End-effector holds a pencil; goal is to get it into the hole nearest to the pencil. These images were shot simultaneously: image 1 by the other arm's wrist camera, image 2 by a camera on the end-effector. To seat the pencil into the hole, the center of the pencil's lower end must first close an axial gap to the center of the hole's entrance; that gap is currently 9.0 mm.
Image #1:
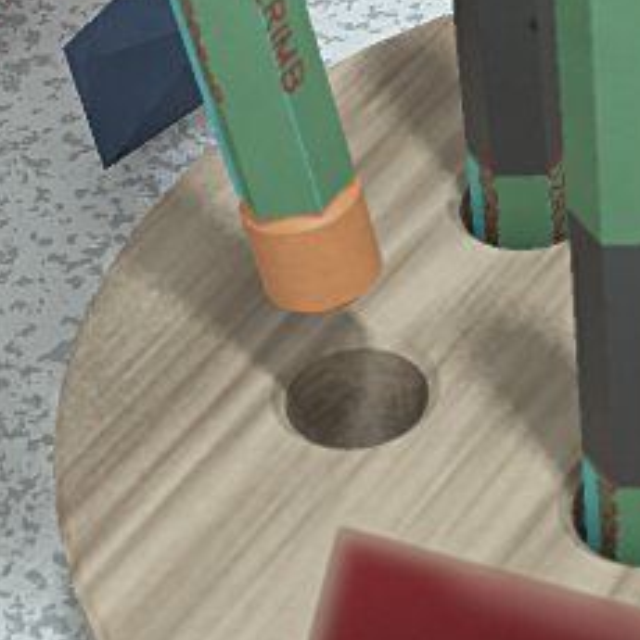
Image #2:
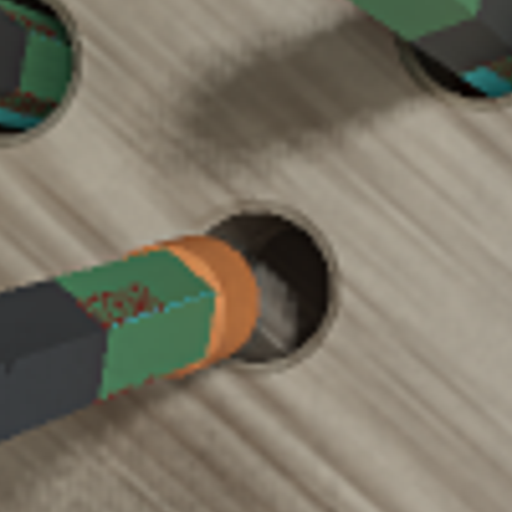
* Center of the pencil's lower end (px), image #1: [327, 284]
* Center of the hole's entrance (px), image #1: [355, 389]
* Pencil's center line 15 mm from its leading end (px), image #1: [270, 104]
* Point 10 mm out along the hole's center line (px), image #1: [339, 285]
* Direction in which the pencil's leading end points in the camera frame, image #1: [0.12, 0.73, 0.67]
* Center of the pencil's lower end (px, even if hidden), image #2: [201, 298]
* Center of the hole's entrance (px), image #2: [253, 287]
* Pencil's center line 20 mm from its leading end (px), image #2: [89, 336]
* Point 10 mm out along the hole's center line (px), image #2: [220, 285]
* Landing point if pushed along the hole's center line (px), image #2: [232, 299]
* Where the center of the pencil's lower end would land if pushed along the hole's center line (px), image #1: [342, 377]
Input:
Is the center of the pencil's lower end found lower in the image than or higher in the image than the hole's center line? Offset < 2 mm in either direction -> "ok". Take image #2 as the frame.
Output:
ok
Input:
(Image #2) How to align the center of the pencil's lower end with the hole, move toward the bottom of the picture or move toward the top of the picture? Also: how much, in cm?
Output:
Up, 0.08 cm
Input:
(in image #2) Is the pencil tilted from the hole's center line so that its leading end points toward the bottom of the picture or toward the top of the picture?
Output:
Up
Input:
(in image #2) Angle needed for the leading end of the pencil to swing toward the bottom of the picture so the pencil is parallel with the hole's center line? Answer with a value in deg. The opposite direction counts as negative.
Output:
6.7
